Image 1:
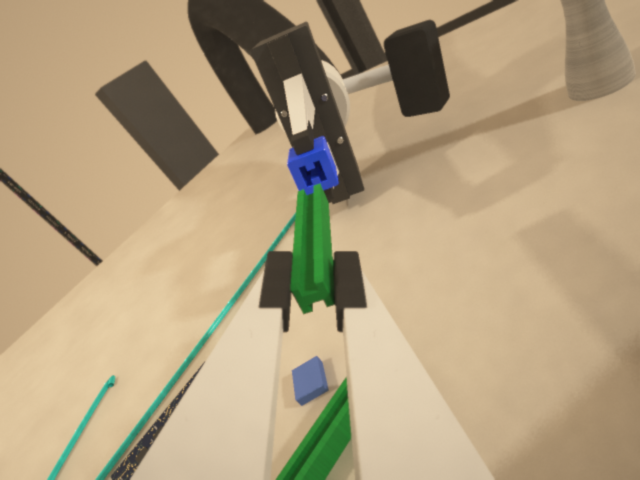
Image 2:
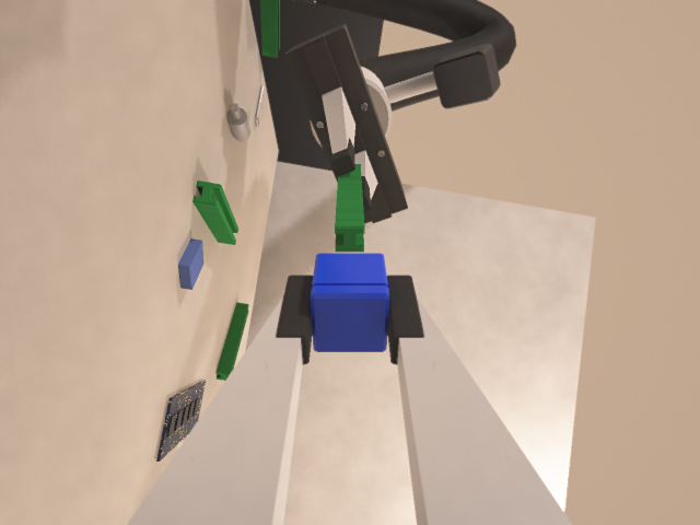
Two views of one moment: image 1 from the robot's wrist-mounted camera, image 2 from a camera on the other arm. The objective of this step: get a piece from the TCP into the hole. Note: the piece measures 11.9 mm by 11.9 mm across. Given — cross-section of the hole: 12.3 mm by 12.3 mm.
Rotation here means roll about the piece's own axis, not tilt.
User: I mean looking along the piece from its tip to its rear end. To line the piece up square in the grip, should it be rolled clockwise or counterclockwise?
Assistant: Counterclockwise

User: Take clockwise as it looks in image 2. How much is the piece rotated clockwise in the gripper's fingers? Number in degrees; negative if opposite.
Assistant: 22

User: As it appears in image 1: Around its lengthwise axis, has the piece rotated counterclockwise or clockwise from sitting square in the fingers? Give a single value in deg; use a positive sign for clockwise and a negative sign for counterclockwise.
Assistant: -22
